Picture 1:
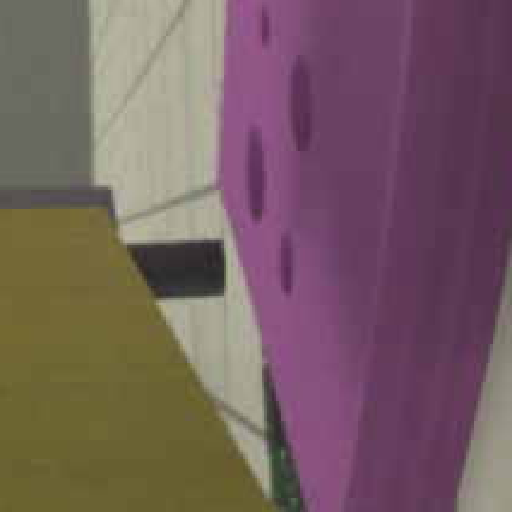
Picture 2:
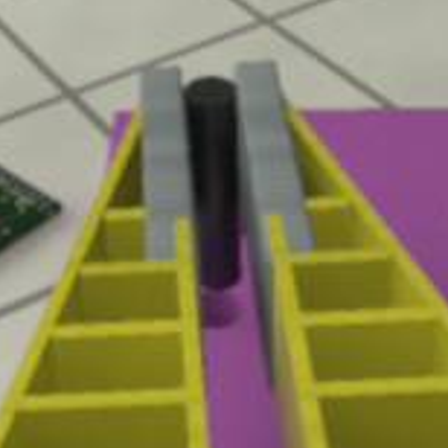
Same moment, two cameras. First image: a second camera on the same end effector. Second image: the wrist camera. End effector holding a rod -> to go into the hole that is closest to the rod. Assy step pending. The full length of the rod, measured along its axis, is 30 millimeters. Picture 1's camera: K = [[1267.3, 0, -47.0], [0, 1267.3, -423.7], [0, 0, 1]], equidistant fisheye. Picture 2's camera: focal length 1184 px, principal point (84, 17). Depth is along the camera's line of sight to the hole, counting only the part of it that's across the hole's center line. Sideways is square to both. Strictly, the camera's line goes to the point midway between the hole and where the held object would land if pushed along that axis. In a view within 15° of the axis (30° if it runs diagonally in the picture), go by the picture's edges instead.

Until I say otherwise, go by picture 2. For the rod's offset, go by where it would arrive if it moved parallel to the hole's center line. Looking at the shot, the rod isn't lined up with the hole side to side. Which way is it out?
Right
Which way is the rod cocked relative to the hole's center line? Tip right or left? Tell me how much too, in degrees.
0.0°
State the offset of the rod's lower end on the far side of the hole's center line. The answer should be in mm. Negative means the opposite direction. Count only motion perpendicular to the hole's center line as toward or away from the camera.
-0.9
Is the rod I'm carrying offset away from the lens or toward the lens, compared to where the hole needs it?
It's offset toward the lens.
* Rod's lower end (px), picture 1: (221, 267)
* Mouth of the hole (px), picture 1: (286, 262)
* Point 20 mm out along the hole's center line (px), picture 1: (105, 273)
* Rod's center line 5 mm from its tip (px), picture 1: (176, 270)
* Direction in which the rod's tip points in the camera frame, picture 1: [1.00, -0.02, -0.05]
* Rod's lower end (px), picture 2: (217, 273)
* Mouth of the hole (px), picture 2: (214, 309)
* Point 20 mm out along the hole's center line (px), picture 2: (209, 198)
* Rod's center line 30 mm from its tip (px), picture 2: (210, 92)
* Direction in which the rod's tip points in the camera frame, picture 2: [0.09, 0.86, 0.50]
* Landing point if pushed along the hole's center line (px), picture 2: (219, 313)
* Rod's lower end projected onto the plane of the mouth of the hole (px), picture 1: (288, 262)
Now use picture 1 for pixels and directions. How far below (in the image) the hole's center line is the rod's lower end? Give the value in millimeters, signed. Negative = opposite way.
0.0
